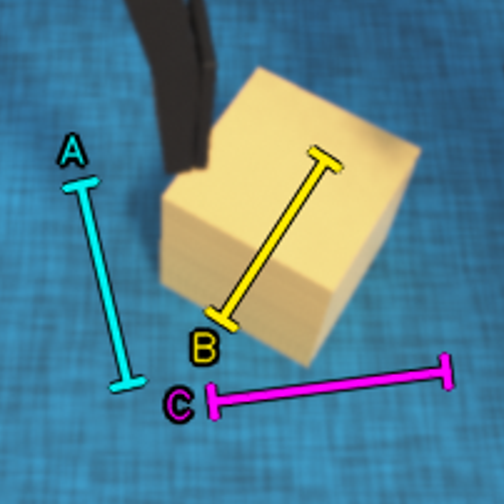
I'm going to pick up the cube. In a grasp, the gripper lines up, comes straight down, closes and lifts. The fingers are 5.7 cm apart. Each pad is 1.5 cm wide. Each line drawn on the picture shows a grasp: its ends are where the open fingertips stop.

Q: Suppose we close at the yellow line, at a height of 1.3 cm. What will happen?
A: It's held firmly, and lifts cleanly.
